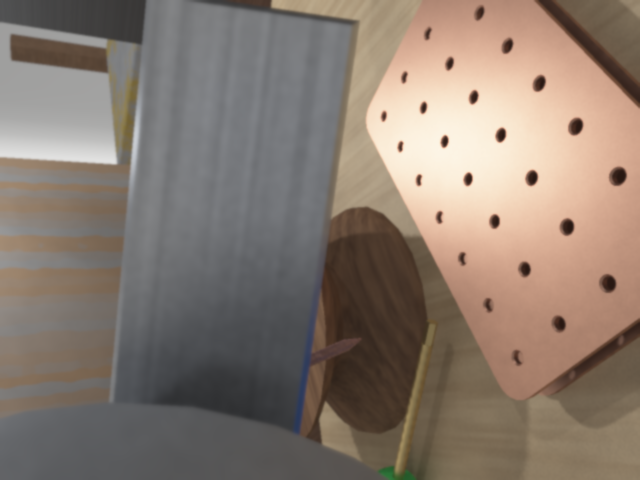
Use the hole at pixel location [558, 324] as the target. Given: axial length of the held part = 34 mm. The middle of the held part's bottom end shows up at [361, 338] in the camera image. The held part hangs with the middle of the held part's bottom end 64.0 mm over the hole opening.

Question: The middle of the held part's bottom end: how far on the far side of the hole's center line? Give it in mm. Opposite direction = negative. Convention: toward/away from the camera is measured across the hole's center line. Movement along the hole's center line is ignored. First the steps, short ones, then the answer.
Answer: Leading end at [361, 338], hole at [558, 324]
Gap along the axis ≈ 64.0 mm
Pushed straight in, it lands at [536, 322]
Its miss has a component of 21.2 px away from the camera
Scale that way ≈ 2.65 px/mm
Offset = 21.2 / 2.65 = 8.0 mm
Answer: 8.0
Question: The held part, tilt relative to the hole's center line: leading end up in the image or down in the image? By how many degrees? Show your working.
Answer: Leading end at [361, 338]
10 mm back along its center line: [327, 353]
If it were straight, that would be at [326, 342]
The difference has a component of 11.0 px down in the image
At about 4.04 px/mm, that's 11.0 / 4.04 = 2.7 mm
Its tail end leans asin(2.7 / 10) = 16° that way, so its leading end points up in the image
Answer: 16 deg up
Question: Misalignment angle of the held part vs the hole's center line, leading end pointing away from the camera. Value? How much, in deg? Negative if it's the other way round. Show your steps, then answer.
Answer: Leading end at [361, 338]
10 mm back along its center line: [327, 353]
If it were straight, that would be at [326, 342]
The difference has a component of 1.9 px away from the camera
At about 1.8 px/mm, that's 1.9 / 1.8 = 1.1 mm
Its tail end leans asin(1.1 / 10) = 6° that way, so its leading end points towards the camera
Answer: -6
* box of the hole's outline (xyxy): [552, 317, 564, 330]
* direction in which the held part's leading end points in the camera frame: [0.87, -0.30, 0.39]
